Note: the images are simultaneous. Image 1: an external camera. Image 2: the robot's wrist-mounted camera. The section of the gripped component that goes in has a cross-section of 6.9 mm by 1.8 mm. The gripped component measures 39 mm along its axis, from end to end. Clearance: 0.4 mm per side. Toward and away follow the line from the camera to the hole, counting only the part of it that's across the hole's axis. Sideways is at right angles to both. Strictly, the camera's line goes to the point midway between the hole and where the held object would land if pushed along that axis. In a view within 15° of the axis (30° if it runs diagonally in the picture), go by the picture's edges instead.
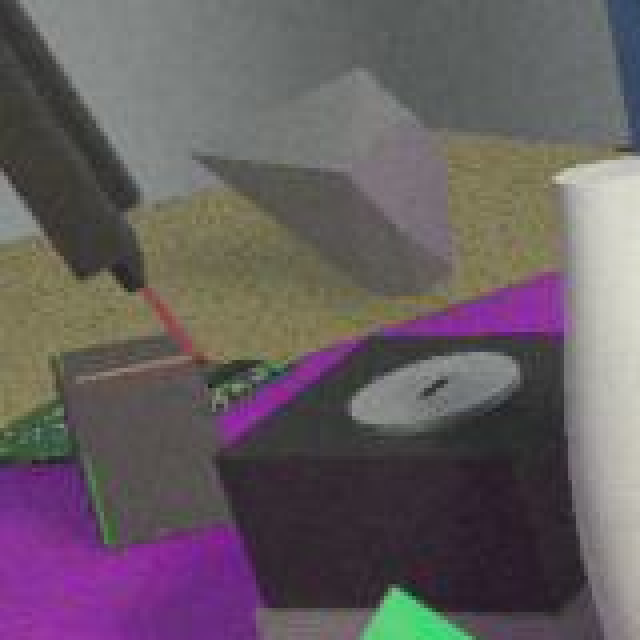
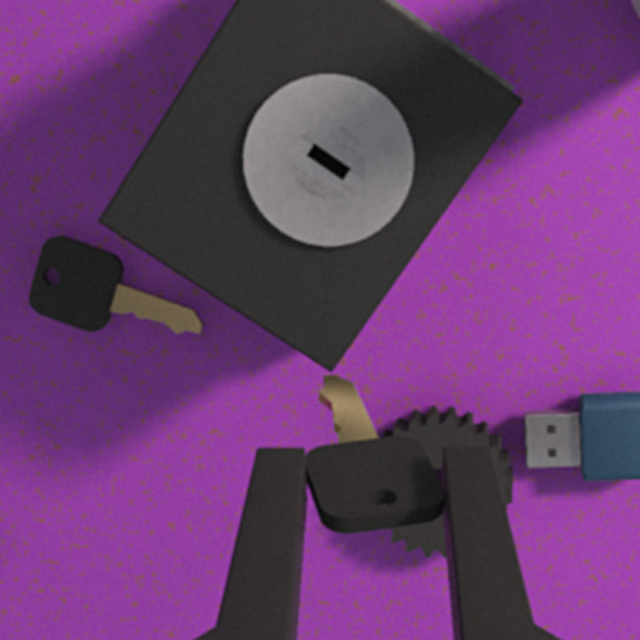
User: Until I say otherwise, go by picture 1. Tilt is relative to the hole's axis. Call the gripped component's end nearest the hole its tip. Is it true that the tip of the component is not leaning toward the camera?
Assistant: Yes
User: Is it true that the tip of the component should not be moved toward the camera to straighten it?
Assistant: No
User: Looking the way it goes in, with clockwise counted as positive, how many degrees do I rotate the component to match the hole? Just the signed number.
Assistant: +35
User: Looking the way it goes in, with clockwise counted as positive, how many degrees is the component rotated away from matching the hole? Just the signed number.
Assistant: -35
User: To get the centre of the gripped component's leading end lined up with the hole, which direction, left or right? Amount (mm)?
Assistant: Right, 34.9 mm
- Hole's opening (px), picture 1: (433, 388)
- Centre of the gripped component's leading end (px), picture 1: (204, 359)
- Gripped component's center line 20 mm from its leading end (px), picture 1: (138, 272)
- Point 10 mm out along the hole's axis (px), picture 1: (417, 334)
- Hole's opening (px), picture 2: (328, 161)
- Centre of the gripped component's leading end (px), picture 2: (328, 379)
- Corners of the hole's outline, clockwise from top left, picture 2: (314, 143), (351, 168), (343, 180), (306, 155)
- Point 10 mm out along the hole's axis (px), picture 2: (327, 169)
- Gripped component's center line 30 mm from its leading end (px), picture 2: (373, 482)
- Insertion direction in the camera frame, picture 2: [-0.02, -0.28, 0.96]
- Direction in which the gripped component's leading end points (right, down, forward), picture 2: [-0.26, -0.50, 0.83]
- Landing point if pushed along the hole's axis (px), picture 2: (330, 355)
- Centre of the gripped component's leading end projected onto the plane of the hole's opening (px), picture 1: (231, 438)
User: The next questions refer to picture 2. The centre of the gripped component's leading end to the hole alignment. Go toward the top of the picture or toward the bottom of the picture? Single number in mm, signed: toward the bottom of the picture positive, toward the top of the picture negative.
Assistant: -35.0
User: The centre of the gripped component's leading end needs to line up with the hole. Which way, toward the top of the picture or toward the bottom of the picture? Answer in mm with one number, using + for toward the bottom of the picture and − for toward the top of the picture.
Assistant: -35.0
